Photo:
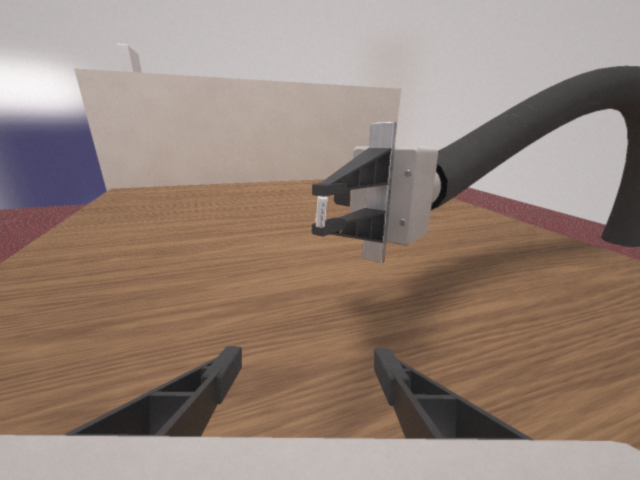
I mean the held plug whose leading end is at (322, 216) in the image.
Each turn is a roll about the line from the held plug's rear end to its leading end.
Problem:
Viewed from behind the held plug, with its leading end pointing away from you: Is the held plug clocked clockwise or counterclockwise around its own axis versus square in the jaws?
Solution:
counterclockwise
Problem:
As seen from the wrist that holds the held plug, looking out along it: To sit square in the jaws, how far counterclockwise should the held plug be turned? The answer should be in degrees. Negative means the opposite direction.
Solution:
-4.6
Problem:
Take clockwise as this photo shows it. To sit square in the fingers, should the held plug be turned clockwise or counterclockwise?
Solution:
counterclockwise
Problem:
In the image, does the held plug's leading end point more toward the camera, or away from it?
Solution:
toward
